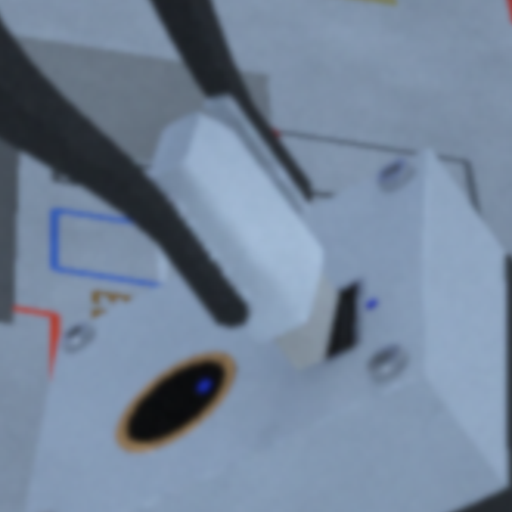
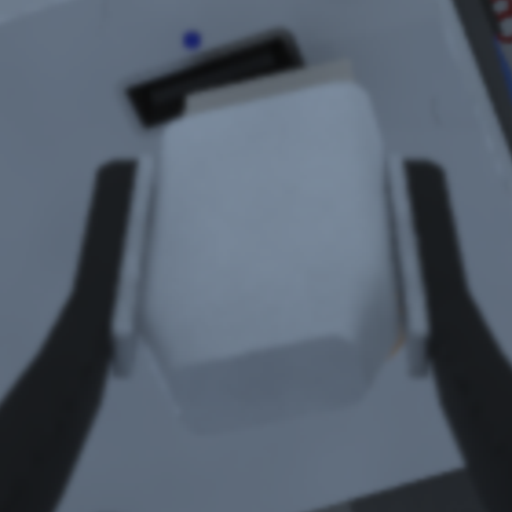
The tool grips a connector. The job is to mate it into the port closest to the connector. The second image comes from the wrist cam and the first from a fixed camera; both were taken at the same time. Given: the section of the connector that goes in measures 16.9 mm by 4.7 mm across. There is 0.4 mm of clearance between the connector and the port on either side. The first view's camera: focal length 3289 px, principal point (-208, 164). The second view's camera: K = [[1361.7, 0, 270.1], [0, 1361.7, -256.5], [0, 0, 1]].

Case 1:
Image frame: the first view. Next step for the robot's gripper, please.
Roll the connector 5.4 degrees counterclockwise, as seen from its back end. Move the connector 4 mm right and 5 mm away from the camera. Then guide it straight in.
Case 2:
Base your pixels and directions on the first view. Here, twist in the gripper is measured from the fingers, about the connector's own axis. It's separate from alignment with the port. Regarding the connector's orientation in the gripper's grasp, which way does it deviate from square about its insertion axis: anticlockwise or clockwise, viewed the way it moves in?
Anticlockwise
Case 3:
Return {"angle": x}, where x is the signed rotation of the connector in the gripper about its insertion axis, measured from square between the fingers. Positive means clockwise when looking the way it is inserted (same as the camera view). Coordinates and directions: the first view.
{"angle": -15.5}
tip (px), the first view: (318, 332)
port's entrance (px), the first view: (341, 320)
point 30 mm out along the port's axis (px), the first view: (232, 174)
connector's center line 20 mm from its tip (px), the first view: (244, 235)
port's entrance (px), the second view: (211, 83)
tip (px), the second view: (273, 95)
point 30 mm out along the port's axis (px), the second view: (194, 281)
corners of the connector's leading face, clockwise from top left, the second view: (186, 94), (348, 56), (360, 95), (200, 132)
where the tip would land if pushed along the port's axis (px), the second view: (273, 78)
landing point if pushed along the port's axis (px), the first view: (330, 348)
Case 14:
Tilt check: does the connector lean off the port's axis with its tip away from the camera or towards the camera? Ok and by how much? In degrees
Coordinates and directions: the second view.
1.1 degrees towards
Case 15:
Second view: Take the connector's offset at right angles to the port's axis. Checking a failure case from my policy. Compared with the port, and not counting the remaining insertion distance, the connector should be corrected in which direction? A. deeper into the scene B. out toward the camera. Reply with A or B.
A
